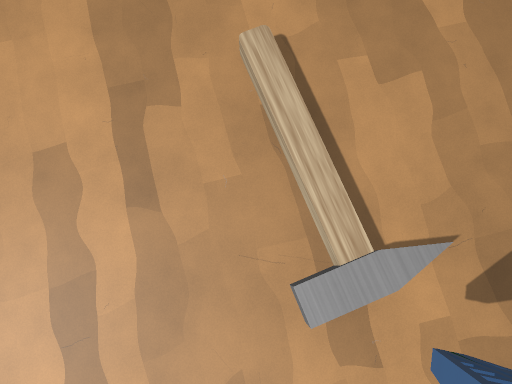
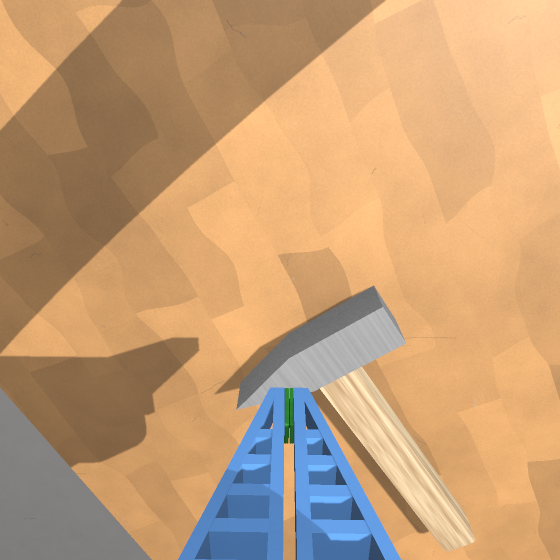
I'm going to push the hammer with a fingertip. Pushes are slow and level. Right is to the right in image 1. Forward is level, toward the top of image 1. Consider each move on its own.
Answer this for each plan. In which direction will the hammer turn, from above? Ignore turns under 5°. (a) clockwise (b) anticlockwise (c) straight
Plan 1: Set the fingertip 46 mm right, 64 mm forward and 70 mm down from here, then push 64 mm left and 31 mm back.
c
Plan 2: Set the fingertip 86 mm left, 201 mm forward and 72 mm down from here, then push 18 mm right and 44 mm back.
c
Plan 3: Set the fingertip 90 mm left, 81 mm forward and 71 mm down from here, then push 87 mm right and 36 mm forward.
a
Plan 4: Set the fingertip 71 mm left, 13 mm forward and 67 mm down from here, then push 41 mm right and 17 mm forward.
c
